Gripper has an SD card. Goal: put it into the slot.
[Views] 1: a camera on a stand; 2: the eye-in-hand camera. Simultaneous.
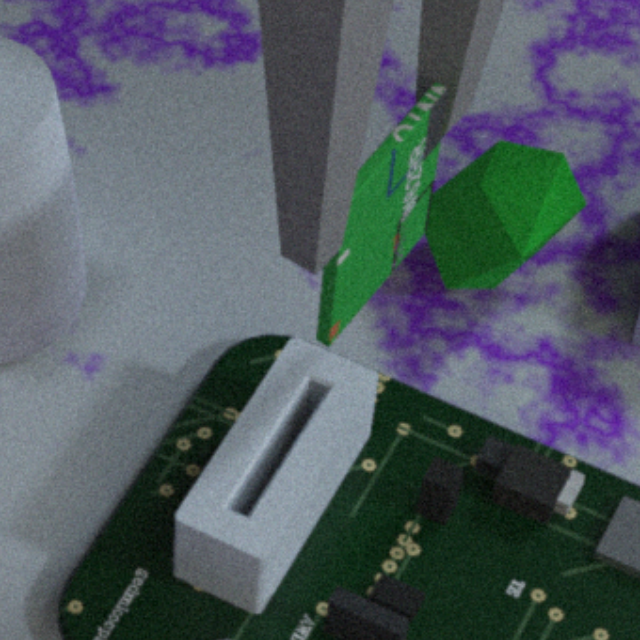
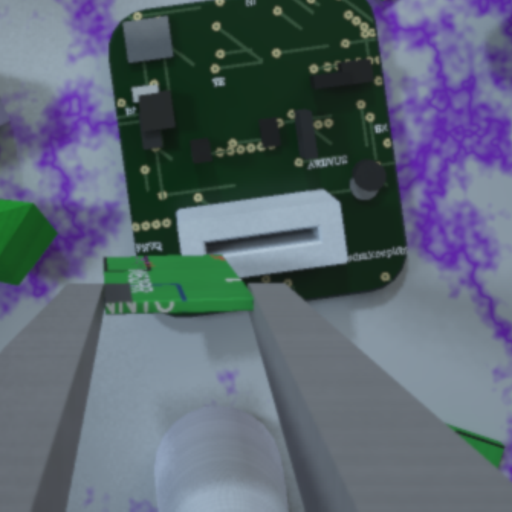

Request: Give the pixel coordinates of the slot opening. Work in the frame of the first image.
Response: (279, 444)
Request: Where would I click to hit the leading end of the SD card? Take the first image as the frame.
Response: (371, 285)
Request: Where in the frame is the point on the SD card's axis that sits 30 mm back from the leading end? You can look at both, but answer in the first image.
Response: (388, 153)
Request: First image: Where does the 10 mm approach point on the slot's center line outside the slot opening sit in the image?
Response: (283, 400)
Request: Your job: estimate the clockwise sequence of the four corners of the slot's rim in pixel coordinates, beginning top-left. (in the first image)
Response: (309, 376), (329, 385), (247, 515), (226, 505)
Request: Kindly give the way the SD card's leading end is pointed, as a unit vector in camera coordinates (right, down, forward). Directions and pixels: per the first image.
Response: [0.02, 0.56, 0.83]
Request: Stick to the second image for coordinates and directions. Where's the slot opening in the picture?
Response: (262, 242)
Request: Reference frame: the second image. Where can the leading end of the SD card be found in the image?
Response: (163, 260)
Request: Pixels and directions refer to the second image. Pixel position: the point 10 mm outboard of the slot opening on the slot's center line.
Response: (269, 254)
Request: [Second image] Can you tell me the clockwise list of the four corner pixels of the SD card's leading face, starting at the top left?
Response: (103, 256), (221, 254), (222, 264), (103, 267)
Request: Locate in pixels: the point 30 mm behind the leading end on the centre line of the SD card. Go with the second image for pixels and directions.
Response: (179, 302)
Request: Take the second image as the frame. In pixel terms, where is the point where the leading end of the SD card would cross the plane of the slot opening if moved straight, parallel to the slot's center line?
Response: (162, 244)
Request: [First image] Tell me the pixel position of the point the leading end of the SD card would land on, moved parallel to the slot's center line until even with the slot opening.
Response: (363, 342)
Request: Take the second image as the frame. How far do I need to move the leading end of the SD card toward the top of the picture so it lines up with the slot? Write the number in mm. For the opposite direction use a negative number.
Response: 0.6
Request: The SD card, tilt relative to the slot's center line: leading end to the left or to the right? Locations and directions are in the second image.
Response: Left
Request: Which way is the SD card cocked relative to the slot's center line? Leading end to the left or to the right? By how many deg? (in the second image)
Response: Left, 5°
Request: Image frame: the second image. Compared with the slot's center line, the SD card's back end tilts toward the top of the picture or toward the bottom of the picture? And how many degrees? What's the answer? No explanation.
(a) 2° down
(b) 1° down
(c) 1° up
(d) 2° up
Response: d
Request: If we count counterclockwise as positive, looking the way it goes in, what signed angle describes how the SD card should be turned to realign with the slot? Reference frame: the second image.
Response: 8°
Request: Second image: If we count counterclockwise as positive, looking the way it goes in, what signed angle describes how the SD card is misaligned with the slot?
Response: -8°
